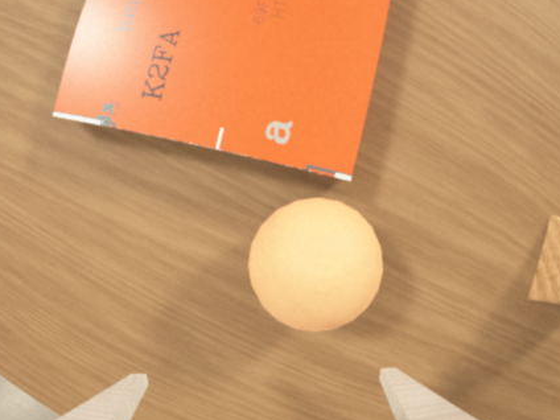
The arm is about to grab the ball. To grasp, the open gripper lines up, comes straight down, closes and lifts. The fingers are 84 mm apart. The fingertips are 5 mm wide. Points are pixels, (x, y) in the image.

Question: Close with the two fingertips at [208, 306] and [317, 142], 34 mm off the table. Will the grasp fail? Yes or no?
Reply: Yes
